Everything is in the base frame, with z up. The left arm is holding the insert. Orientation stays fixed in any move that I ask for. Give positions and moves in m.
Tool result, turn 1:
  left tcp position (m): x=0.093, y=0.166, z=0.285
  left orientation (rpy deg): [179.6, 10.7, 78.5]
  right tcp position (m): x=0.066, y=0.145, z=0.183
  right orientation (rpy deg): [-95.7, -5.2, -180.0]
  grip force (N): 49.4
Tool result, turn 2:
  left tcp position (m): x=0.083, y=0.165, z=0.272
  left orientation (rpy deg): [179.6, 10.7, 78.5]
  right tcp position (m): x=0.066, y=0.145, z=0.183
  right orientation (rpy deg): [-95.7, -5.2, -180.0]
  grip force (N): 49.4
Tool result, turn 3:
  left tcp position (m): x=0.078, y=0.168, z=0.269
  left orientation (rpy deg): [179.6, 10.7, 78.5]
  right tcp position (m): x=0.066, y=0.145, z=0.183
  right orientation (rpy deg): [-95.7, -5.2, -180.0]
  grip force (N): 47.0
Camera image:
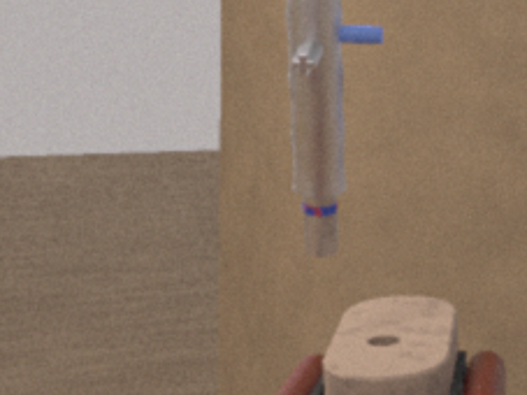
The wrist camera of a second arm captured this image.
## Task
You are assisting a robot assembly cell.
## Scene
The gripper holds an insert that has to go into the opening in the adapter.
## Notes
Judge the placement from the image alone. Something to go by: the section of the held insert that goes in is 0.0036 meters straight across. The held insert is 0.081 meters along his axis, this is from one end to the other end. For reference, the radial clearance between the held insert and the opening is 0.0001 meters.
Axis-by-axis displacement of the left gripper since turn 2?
x=-0.005, y=0.003, z=-0.003

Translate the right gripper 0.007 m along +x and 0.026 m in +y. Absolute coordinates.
x=0.073, y=0.171, z=0.183
